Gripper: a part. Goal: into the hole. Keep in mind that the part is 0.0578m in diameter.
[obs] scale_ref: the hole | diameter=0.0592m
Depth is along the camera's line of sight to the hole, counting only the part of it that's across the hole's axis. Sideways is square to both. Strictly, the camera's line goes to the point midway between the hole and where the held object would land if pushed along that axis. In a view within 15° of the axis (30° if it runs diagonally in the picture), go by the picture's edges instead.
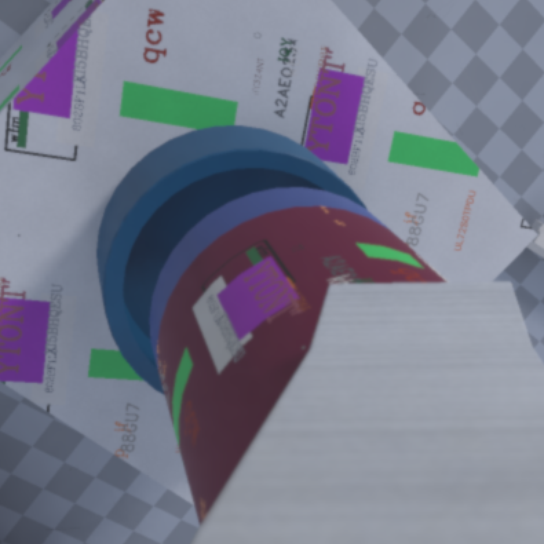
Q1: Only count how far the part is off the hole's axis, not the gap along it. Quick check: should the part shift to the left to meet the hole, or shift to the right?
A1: It should shift to the left.

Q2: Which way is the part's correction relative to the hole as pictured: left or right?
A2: Left

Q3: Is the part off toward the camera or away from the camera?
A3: toward the camera

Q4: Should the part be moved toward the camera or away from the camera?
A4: away from the camera

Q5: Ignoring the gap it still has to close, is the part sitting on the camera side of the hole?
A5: Yes
